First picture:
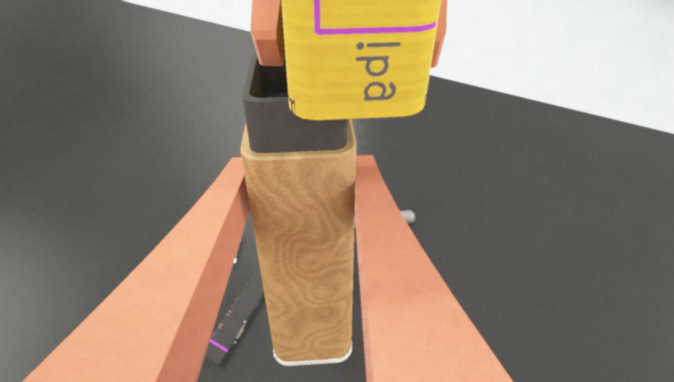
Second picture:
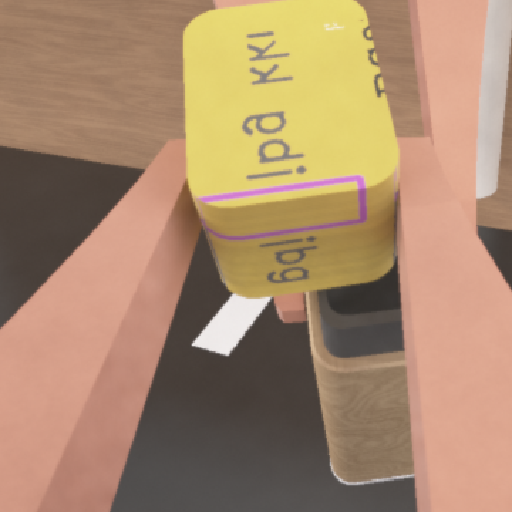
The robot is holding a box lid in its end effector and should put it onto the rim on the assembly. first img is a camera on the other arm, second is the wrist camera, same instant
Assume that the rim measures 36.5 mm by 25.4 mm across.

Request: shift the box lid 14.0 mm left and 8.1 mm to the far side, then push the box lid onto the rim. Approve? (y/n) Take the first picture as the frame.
No. Tilt the box lid's tail end 3.3° to the far side, pivoting on its leading end. Then make that move, and push it straight on.
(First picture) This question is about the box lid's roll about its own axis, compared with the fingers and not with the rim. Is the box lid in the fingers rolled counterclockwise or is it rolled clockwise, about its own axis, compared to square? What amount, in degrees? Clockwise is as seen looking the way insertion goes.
8.5° counterclockwise
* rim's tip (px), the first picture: (295, 70)
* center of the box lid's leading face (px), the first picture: (349, 76)
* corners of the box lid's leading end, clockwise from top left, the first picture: (288, 45), (393, 42), (430, 116), (289, 122)
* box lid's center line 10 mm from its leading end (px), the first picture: (350, 36)
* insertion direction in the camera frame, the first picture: [0.01, 0.80, 0.60]
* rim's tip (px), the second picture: (381, 227)
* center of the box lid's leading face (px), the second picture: (299, 192)
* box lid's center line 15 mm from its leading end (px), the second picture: (291, 139)
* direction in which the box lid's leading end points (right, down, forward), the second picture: [0.03, 0.58, 0.81]
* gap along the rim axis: 1.6 mm
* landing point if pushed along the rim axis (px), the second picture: (300, 196)
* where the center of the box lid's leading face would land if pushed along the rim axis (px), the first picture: (349, 82)
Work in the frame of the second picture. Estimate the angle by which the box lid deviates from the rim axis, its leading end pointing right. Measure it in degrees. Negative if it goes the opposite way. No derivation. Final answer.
+0.8
